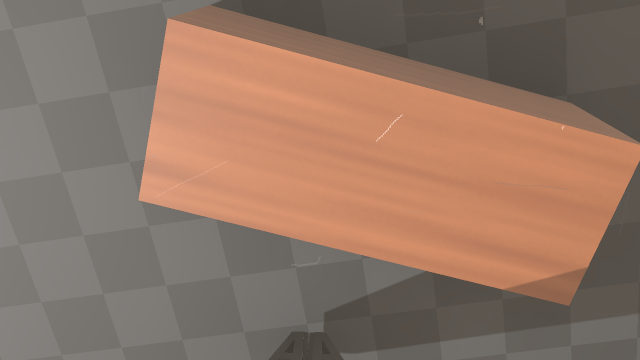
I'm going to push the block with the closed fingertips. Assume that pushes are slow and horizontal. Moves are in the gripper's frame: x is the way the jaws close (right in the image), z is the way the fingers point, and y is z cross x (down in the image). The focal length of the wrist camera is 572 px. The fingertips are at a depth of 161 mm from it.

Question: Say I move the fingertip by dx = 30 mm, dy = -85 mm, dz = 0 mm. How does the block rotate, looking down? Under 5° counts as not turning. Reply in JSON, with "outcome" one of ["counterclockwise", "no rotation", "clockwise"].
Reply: {"outcome": "counterclockwise"}
